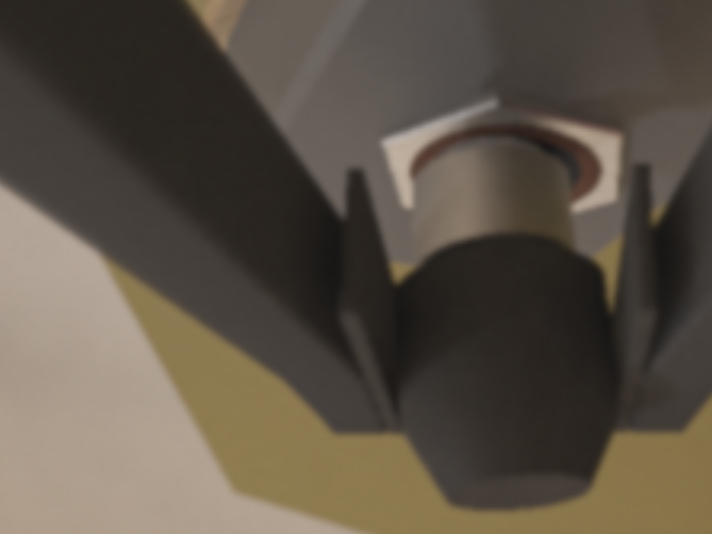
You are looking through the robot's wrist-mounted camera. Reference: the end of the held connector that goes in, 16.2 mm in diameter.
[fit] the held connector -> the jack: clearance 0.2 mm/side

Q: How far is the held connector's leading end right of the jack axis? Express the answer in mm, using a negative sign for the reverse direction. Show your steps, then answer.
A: Leading end at [488, 165], jack at [505, 173]
Gap along the axis ≈ 3.0 mm
Pushed straight in, it lands at [488, 139]
Its miss has a component of 17.4 px left
Scale that way ≈ 9.37 px/mm
Offset = 17.4 / 9.37 = 1.9 mm
Answer: -1.9
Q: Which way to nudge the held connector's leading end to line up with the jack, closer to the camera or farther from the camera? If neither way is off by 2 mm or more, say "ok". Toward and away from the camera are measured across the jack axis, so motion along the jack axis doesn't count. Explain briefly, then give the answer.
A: Leading end at [488, 165], jack at [505, 173]
Gap along the axis ≈ 3.0 mm
Pushed straight in, it lands at [488, 139]
Its miss has a component of 34.4 px closer to the camera
Scale that way ≈ 4.65 px/mm
Offset = 34.4 / 4.65 = 7.4 mm
Answer: Farther
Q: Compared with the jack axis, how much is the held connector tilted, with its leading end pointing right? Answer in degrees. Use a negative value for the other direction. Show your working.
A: Leading end at [488, 165]
30 mm back along its center line: [513, 445]
If it were straight, that would be at [486, 446]
The difference has a component of 27.0 px right
At about 10.54 px/mm, that's 27.0 / 10.54 = 2.6 mm
Its back end leans asin(2.6 / 30) = 5° that way, so its leading end points left
Answer: -5
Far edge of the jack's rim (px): [505, 208]
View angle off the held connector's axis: 61°
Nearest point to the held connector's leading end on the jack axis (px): [505, 198]
